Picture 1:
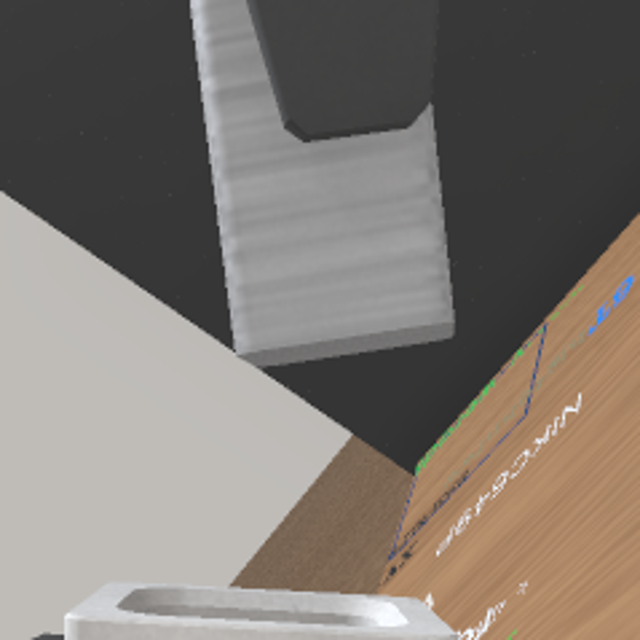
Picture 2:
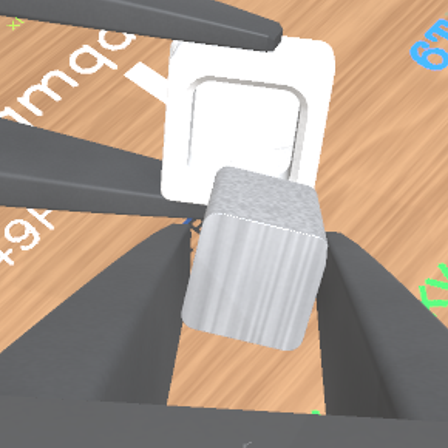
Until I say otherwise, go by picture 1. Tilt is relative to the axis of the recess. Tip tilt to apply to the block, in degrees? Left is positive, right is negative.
+11°
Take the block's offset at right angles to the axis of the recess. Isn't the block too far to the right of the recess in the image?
Yes
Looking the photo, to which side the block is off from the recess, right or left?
Right
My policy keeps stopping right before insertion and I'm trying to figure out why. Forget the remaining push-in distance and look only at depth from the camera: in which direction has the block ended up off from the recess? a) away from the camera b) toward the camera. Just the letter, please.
a
